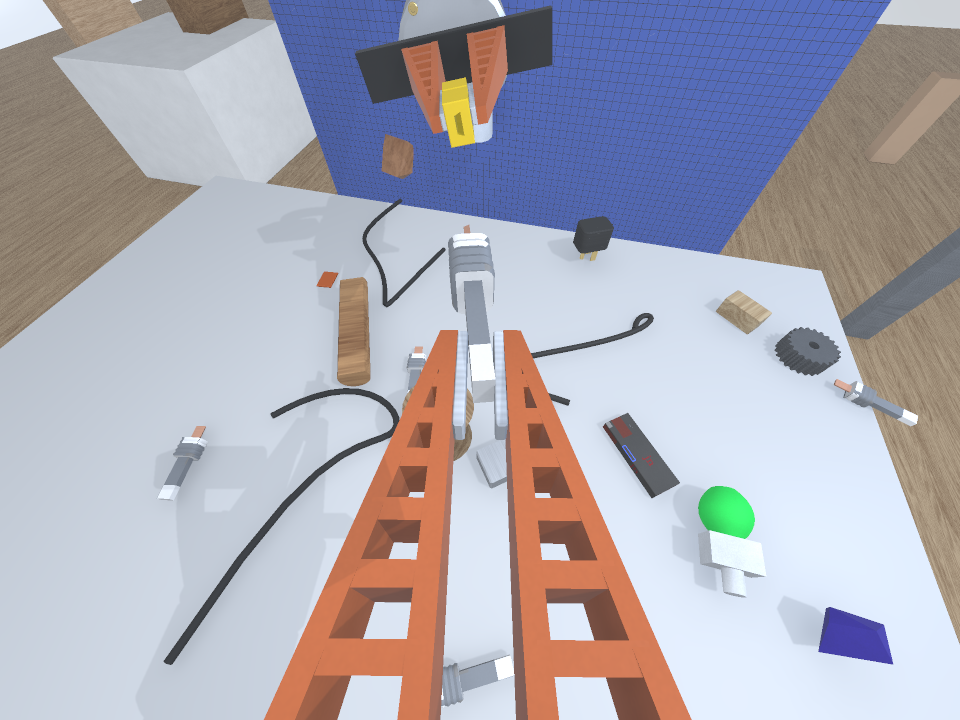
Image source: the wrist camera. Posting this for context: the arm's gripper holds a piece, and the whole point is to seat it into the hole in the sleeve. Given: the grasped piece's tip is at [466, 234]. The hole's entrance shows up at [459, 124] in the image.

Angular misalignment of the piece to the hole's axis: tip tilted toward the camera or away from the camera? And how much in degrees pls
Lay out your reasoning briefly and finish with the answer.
If it were straight, the piece would be seen about 36° from end-on
It's seen about 35° from end-on
Its tail end leans 36 - 35 = 1° toward the camera, so its tip points away from the camera
So: Away, 1 deg

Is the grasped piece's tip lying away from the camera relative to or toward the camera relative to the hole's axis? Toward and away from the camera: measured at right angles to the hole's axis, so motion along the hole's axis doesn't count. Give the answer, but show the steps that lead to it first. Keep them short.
Tip at [466, 234], hole at [459, 124]
Gap along the axis ≈ 68.1 mm
Pushed straight in, it lands at [461, 134]
Its miss has a component of 10.2 px away from the camera
Scale that way ≈ 2.61 px/mm
Offset = 10.2 / 2.61 = 3.9 mm
So: Away

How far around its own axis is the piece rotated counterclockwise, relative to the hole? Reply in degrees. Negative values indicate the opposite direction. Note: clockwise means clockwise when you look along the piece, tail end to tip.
-9

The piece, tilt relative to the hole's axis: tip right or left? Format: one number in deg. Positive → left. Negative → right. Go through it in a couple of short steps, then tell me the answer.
Tip at [466, 234]
50 mm back along its center line: [480, 361]
If it were straight, that would be at [474, 365]
The difference has a component of 6.6 px right
At about 4.21 px/mm, that's 6.6 / 4.21 = 1.6 mm
Its tail end leans asin(1.6 / 50) = 2° that way, so its tip points left
So: +2
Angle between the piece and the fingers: 7 deg
